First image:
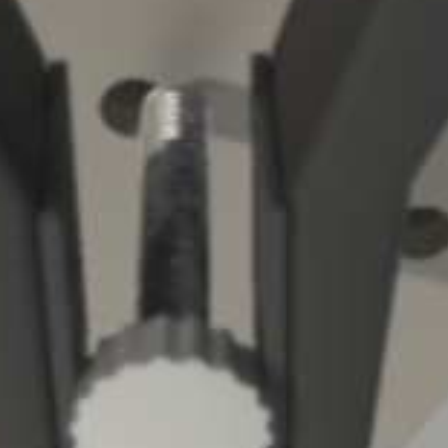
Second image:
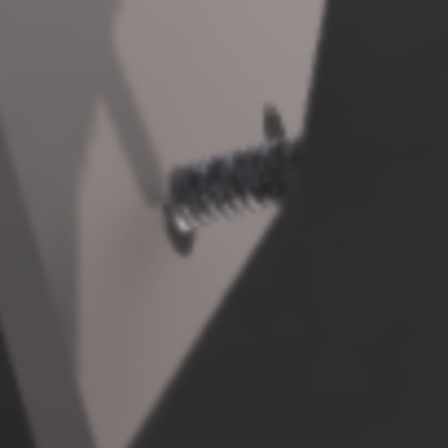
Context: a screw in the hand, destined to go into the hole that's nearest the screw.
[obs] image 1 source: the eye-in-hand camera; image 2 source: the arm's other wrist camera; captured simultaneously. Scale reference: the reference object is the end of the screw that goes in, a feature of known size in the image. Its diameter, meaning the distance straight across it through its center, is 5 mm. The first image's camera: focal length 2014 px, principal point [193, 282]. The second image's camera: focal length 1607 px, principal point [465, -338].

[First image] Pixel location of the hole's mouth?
[134, 108]
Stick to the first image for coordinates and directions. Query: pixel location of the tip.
[175, 110]
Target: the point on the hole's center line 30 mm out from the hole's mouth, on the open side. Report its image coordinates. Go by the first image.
[136, 384]
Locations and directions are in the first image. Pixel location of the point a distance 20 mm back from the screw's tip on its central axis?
[173, 286]
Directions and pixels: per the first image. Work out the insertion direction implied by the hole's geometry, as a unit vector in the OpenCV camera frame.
[-0.03, -0.63, 0.77]
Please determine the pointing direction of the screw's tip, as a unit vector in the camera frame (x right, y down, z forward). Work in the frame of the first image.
[0.00, -0.63, 0.78]
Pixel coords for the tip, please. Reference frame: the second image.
[179, 198]
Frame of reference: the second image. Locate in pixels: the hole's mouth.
[179, 222]
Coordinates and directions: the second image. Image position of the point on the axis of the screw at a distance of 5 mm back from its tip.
[240, 182]
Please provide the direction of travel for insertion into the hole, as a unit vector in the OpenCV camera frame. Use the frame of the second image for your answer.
[-0.94, 0.31, 0.17]
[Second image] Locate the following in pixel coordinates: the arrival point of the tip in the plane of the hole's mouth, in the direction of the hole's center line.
[160, 203]
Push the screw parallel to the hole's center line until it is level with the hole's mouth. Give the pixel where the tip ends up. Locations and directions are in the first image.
[174, 98]
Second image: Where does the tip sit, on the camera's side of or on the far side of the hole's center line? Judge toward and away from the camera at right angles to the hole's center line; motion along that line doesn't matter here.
camera's side
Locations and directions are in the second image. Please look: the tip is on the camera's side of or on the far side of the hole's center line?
camera's side
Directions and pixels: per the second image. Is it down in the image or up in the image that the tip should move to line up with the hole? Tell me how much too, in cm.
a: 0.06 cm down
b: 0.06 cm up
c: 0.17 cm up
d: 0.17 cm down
d
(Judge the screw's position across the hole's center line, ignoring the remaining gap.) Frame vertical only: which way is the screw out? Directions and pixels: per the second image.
Toward the top
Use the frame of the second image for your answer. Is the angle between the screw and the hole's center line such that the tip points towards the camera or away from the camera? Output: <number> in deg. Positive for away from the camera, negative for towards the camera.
-1
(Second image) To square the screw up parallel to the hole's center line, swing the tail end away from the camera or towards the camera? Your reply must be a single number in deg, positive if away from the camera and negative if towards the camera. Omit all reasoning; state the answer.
-1
